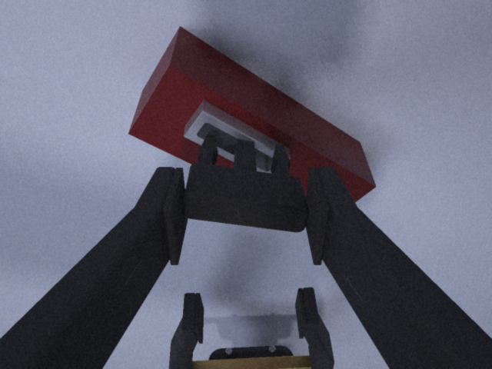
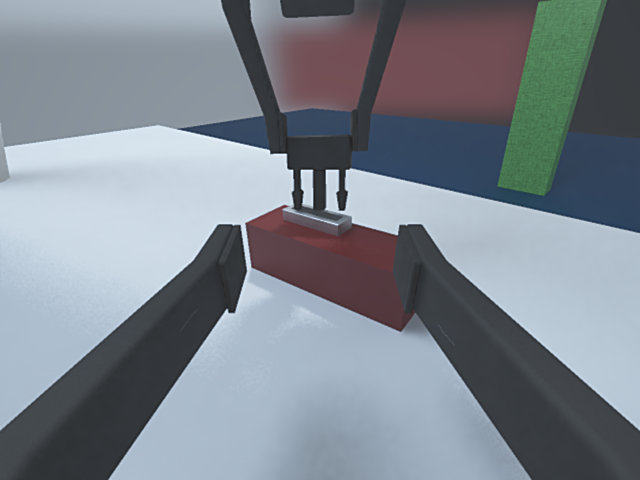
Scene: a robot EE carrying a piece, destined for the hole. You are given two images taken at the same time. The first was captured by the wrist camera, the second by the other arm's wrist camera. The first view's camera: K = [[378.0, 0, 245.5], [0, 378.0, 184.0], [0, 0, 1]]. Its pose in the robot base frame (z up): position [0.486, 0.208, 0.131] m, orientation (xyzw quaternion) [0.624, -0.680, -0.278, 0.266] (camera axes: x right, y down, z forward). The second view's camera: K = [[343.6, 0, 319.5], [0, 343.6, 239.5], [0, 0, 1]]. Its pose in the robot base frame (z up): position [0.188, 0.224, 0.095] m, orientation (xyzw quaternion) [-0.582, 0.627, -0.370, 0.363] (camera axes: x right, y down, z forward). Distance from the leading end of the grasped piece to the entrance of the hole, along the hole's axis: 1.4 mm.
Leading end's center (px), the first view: [244, 148]
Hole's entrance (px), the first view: [238, 148]
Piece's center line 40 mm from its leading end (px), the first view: [246, 206]
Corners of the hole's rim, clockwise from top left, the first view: [205, 121], [278, 161], [267, 172], [195, 135]
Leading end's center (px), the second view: [319, 209]
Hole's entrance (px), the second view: [316, 212]
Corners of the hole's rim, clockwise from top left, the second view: [290, 208], [298, 204], [344, 216], [336, 221]
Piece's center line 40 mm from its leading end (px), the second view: [318, 143]
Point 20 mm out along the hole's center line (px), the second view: [315, 181]
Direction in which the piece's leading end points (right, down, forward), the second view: [0.02, 0.96, 0.27]
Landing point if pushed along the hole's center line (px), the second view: [320, 211]
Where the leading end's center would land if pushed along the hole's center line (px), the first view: [244, 145]
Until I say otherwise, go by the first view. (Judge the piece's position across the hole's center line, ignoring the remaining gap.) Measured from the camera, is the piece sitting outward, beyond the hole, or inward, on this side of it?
Inward
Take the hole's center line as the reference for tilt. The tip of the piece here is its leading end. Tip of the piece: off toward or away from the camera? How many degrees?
Away, 12.2°
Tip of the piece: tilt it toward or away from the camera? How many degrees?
Toward, 12.2°
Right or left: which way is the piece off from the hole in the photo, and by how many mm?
Right, 2.3 mm
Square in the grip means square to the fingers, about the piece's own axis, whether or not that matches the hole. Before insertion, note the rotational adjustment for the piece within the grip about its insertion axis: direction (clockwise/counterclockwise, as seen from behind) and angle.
Counterclockwise, 10.2°
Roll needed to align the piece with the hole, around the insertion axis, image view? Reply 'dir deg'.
cw 24.9
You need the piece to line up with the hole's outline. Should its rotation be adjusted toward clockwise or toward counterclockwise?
It should be adjusted toward clockwise.
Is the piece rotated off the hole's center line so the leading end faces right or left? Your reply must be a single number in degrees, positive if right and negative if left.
-0.2
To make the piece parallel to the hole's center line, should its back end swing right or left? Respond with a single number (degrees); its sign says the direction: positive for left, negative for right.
0.2
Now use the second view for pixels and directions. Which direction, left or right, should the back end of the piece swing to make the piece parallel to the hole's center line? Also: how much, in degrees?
Left, 0.7°
